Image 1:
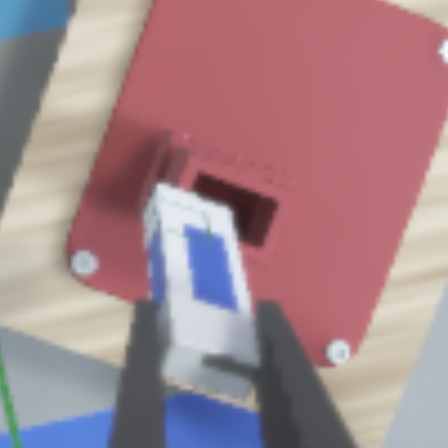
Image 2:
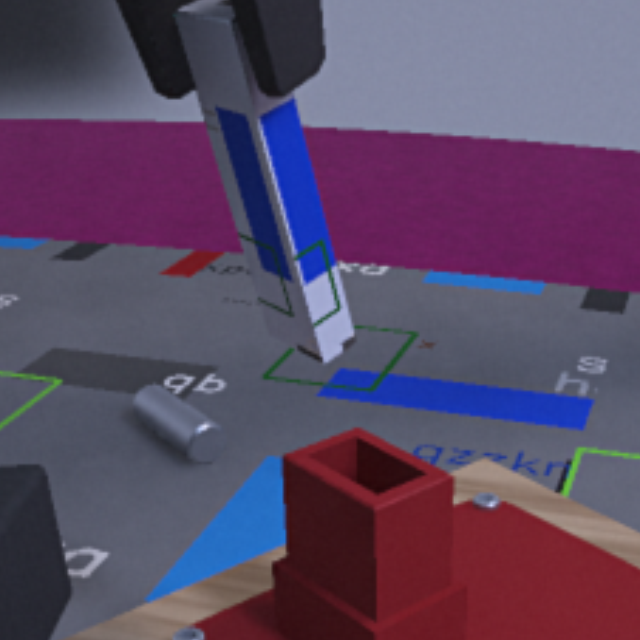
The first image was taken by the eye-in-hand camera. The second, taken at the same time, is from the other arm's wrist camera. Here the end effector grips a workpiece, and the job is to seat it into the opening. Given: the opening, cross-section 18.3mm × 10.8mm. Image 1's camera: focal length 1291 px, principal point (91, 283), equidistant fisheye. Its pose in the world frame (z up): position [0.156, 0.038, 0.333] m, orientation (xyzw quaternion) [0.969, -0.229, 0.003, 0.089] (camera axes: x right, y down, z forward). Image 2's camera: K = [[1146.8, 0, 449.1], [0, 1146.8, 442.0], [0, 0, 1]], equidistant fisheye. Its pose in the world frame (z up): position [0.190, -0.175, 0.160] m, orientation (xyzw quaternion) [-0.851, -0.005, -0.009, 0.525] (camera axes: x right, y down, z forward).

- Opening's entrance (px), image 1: (230, 210)
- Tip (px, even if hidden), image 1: (186, 209)
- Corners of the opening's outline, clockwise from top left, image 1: (197, 170), (280, 201), (261, 249), (179, 220)
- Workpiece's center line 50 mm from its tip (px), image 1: (205, 342)
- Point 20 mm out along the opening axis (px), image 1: (246, 222)
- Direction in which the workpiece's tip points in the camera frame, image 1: [0.00, -0.46, 0.89]
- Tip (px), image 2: (312, 340)
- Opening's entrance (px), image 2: (366, 464)
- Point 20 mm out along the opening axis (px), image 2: (365, 351)
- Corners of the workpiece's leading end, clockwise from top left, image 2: (273, 337), (300, 318), (353, 344), (325, 364)
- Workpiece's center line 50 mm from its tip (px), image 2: (235, 61)
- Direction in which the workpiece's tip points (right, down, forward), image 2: [0.16, 0.74, 0.65]
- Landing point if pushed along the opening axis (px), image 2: (315, 443)
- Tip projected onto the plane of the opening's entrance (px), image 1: (175, 199)

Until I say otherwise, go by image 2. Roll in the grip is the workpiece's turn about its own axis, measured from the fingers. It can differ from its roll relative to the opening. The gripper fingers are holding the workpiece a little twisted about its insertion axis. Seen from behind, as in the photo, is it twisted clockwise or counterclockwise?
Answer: Clockwise

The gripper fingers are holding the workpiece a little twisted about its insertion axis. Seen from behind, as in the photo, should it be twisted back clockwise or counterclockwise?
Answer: Counterclockwise

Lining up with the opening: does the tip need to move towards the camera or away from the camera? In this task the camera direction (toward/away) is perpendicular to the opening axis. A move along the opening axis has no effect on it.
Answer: Towards

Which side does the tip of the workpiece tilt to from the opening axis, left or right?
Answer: Right

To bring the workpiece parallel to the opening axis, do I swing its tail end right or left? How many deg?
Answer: Right, 12°

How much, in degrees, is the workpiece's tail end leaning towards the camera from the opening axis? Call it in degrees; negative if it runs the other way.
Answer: 14

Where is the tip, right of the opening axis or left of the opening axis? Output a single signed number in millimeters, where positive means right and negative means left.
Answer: -8.4

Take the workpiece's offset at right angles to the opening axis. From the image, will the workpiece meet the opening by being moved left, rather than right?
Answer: No

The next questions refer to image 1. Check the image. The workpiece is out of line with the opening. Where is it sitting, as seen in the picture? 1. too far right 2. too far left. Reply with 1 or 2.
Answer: 2

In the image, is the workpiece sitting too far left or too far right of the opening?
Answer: Left
